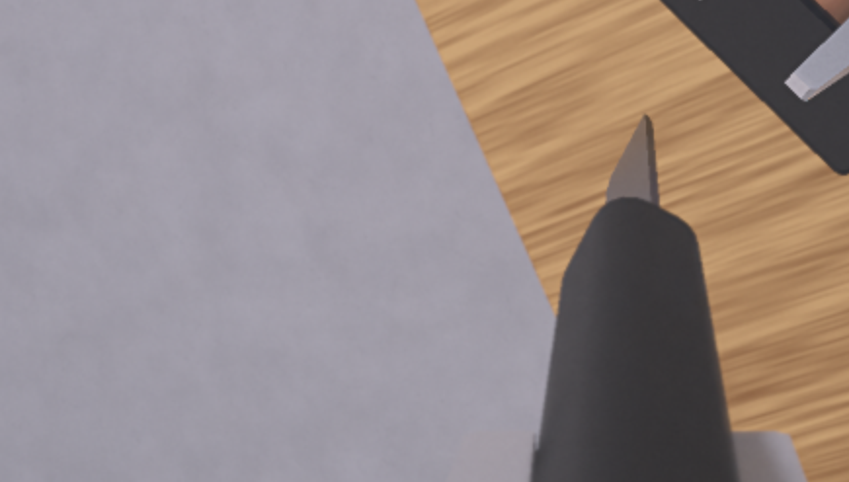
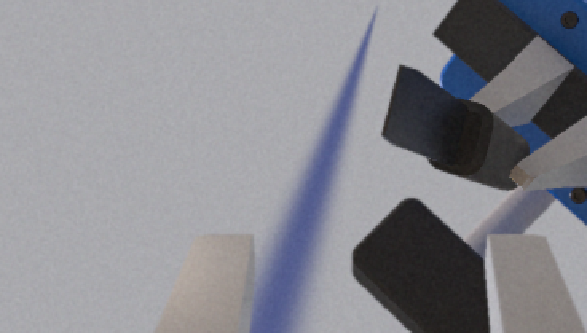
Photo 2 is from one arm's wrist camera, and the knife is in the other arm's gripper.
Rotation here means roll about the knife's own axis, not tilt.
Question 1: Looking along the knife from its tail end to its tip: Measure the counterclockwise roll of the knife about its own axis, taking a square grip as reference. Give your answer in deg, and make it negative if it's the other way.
-28
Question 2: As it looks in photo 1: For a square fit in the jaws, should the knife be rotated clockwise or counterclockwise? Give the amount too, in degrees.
28 degrees counterclockwise
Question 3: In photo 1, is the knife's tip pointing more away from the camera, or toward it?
Away
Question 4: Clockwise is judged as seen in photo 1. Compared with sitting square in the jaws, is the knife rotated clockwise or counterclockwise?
Clockwise
